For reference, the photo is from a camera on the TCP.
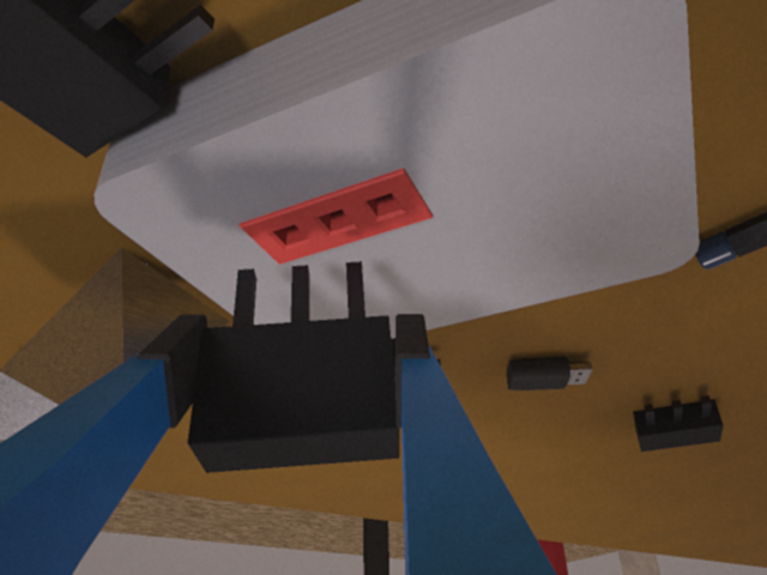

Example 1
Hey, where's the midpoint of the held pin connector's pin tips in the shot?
(301, 270)
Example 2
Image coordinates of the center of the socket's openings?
(335, 223)
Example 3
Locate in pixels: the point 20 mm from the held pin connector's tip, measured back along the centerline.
(300, 345)
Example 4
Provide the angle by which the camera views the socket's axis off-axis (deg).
51
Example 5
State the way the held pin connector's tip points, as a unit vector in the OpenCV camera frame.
[-0.07, -0.79, 0.61]
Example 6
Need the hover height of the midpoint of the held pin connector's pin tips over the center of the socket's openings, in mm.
9.0
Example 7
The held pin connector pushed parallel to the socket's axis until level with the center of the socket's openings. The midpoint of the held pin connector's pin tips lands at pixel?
(302, 238)
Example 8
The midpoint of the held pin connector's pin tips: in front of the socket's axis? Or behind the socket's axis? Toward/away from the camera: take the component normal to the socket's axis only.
Behind
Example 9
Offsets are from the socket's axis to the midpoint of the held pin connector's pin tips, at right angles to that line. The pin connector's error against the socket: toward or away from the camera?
Away
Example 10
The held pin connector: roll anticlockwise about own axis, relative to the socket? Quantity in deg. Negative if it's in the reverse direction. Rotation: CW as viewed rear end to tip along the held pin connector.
-24
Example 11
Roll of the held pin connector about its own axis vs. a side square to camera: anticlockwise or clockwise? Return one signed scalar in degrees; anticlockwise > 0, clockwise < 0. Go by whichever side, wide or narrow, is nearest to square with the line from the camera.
8
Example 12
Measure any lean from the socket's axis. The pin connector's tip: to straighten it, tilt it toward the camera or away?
Toward, by 6°.
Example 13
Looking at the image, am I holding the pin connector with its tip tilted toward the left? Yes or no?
Yes
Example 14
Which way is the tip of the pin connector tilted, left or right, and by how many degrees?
Left, 2 degrees
